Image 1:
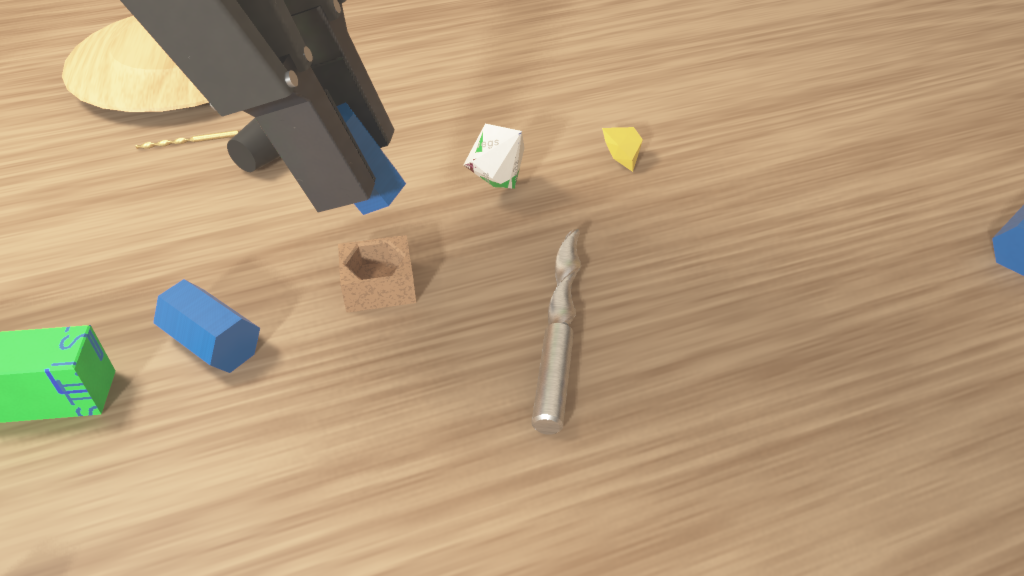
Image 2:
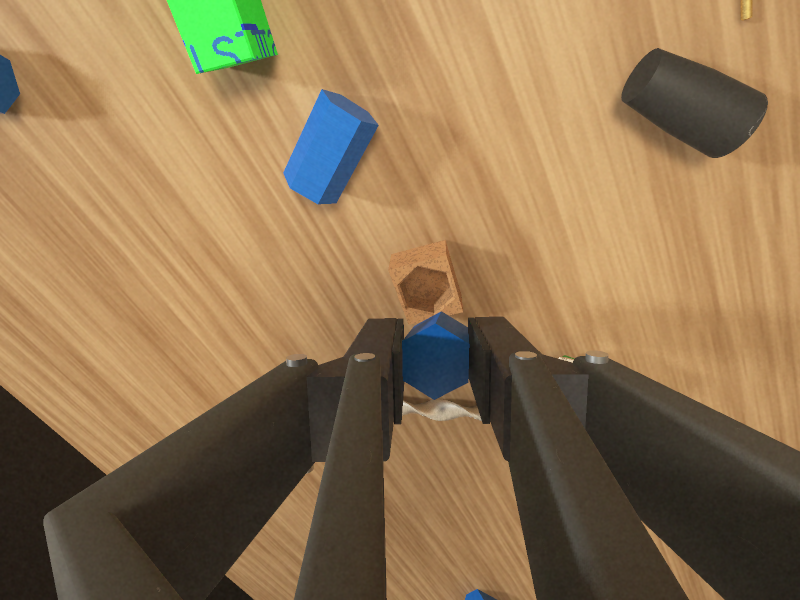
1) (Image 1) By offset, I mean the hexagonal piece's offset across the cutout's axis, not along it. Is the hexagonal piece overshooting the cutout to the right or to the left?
right
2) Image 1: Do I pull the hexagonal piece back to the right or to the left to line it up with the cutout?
left
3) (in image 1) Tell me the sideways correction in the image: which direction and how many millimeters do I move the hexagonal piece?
Left, 6.1 mm
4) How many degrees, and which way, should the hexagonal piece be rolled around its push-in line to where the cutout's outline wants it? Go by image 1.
16° counterclockwise.
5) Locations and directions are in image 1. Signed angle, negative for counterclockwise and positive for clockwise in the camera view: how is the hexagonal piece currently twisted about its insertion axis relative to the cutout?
16°
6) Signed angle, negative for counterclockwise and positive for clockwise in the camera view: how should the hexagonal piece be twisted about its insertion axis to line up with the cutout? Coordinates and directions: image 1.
-16°
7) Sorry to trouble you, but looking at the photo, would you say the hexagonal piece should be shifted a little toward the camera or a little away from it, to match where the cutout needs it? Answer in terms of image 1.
toward
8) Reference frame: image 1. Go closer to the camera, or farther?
Closer.
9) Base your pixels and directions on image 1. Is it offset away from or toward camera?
Away
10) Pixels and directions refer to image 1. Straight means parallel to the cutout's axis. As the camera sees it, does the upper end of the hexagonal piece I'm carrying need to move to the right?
Yes
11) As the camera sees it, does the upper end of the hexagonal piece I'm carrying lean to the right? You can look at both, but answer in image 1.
No
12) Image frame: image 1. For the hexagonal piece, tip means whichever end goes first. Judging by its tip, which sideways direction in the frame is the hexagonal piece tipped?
Right
